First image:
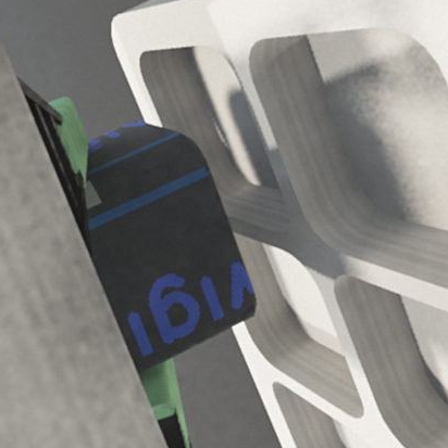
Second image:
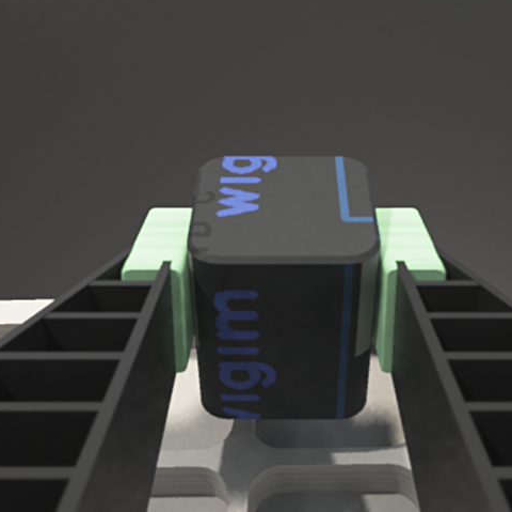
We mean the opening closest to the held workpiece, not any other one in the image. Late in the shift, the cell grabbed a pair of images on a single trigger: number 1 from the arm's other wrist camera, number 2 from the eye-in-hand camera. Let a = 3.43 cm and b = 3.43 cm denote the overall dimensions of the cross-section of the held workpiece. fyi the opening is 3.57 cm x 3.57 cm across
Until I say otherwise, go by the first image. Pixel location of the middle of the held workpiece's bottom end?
(193, 209)
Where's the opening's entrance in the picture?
(206, 136)
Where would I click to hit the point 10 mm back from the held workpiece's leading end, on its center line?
(144, 231)
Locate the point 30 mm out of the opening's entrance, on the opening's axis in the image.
(67, 212)
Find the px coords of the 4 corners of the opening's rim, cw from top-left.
(131, 52), (223, 42), (300, 239), (194, 204)
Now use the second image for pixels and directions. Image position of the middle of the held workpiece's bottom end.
(283, 360)
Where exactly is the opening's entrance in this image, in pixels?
(331, 377)
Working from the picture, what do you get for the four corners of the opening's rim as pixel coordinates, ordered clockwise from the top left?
(255, 318), (403, 314), (420, 446), (249, 449)
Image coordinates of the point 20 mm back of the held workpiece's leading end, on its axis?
(283, 290)
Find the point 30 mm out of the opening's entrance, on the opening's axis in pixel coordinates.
(331, 287)
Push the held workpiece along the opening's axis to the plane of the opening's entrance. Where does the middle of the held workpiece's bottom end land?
(285, 384)
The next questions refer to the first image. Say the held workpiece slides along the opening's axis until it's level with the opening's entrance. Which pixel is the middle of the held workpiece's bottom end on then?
(231, 187)
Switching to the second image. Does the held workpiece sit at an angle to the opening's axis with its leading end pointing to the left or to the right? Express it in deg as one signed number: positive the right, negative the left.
-2.5
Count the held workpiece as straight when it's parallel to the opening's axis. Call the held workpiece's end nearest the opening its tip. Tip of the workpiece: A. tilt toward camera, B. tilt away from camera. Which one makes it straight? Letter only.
B
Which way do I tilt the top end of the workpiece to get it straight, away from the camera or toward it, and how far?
Toward the camera, 6.9 degrees
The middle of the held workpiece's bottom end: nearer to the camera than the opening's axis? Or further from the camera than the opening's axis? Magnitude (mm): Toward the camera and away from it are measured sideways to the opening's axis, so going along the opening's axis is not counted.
1.4 mm nearer
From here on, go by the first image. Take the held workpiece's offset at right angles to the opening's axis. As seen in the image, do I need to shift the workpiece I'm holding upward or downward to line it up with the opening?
upward
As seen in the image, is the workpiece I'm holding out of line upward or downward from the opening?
downward
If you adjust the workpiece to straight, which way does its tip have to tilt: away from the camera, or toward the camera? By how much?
Away from the camera, 5.7 degrees
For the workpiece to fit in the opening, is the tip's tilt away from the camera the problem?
No
